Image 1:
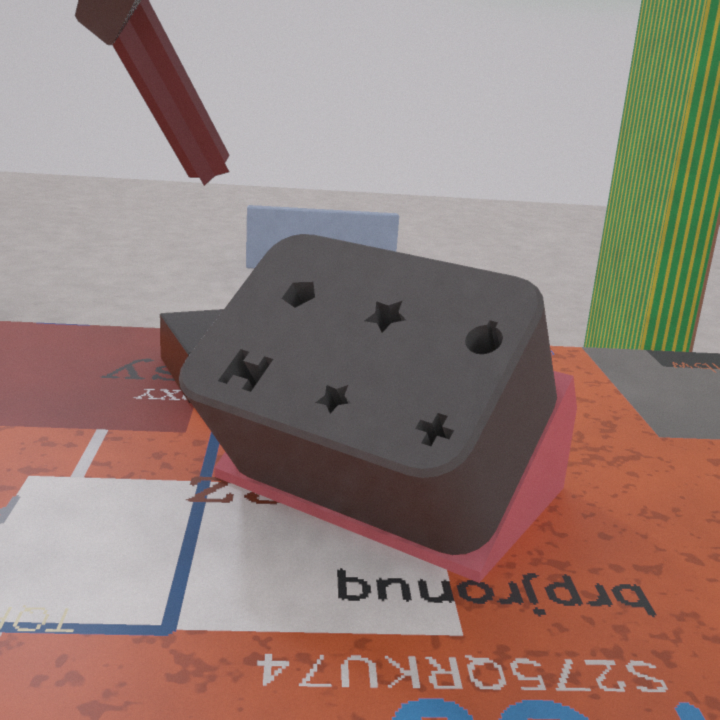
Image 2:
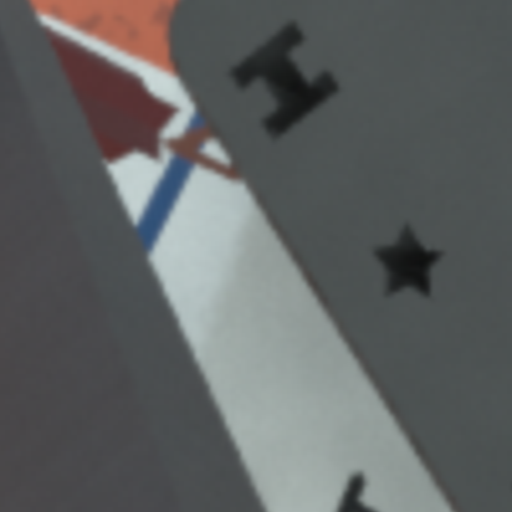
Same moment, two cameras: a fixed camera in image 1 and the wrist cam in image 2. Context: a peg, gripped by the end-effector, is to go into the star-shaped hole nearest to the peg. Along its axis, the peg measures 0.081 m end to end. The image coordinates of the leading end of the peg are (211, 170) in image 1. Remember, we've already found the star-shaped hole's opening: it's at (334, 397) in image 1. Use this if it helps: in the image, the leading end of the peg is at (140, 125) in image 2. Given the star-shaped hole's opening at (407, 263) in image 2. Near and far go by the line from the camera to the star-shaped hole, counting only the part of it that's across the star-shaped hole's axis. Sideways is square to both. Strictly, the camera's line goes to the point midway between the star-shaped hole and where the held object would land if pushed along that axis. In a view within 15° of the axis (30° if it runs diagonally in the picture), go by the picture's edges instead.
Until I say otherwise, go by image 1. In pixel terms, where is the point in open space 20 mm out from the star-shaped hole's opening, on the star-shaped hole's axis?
(310, 348)

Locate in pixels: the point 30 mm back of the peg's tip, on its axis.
(134, 29)

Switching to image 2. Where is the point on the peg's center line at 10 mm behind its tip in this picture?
(91, 100)

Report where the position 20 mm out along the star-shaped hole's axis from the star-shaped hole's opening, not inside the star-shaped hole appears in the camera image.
(350, 240)

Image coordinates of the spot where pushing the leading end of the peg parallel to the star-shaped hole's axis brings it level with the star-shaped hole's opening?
(391, 233)

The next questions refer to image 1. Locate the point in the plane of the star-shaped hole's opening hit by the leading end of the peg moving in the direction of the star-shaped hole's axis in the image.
(321, 392)

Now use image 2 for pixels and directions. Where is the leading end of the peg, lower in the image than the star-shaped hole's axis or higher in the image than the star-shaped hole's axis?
Higher

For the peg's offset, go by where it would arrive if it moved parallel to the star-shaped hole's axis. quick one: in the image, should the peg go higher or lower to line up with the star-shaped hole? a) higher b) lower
b

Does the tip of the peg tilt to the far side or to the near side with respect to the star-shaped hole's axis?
Near side

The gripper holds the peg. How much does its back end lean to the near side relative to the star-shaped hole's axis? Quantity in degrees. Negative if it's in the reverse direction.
-3

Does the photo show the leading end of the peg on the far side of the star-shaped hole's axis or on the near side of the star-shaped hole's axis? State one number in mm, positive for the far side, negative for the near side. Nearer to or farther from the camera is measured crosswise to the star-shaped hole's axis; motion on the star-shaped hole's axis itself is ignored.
3.2

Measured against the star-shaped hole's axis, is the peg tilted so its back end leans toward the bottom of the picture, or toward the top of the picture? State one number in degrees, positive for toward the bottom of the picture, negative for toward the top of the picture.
-2

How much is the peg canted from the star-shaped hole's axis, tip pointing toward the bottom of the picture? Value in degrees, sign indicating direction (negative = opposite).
2

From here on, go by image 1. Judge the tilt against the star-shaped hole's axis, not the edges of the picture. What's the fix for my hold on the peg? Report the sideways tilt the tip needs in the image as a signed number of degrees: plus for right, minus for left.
-2°

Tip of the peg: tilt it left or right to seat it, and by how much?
Left by 2°
